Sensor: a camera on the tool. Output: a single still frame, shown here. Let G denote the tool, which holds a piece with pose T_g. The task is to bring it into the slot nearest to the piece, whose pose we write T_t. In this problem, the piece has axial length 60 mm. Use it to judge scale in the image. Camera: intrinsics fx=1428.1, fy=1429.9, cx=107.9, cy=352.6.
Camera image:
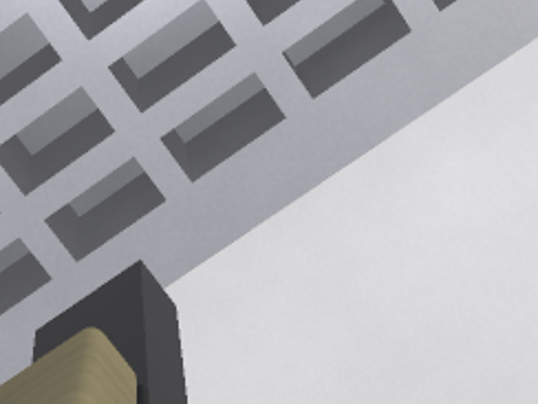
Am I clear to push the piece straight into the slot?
Yes. It's lined up and straight, so push it straight in.
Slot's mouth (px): x=105, y=210
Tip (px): x=105, y=317
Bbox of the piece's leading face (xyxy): [35, 258, 176, 375]
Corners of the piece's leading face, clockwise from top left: x=35, y=330, x=140, y=258, x=176, y=305, x=72, y=375
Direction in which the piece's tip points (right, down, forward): [0.00, -0.40, 0.91]
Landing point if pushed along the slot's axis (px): x=106, y=211
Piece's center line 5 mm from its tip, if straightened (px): x=105, y=331
